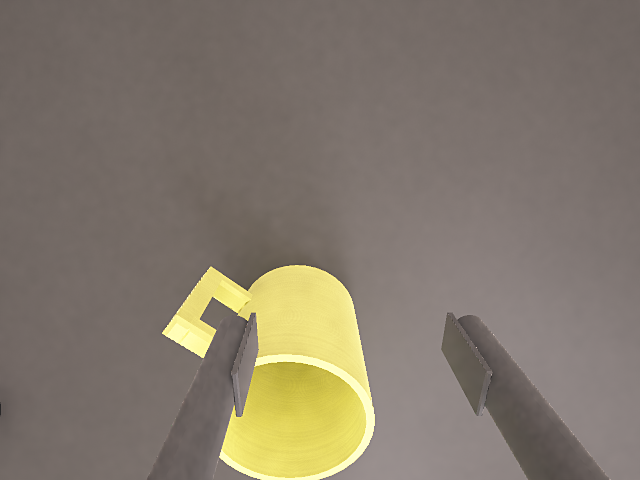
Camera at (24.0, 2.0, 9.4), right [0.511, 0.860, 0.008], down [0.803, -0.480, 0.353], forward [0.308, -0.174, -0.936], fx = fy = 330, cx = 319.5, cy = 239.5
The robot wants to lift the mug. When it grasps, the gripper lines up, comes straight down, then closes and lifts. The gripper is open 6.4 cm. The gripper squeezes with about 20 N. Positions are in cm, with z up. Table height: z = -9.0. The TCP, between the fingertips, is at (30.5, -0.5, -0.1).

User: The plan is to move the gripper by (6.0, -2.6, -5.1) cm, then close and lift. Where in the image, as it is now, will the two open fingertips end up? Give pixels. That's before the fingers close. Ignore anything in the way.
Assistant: (295, 371) and (410, 371)

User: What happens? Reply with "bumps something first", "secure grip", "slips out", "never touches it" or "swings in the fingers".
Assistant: secure grip

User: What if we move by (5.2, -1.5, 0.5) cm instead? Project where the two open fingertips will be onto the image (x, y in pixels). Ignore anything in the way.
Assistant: (300, 452) and (466, 451)

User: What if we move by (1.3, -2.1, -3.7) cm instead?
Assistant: (249, 321) and (385, 320)
